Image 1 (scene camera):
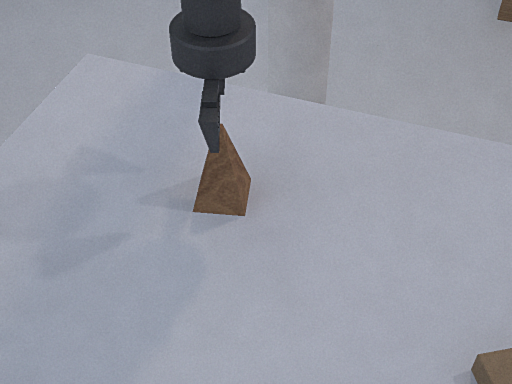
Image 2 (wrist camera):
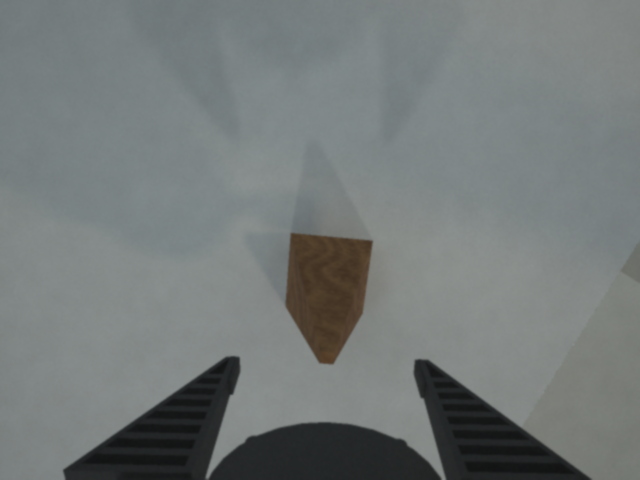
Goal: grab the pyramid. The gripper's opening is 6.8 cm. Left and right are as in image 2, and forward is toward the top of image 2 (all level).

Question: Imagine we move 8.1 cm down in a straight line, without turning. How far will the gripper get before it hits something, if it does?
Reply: About 6.2 cm
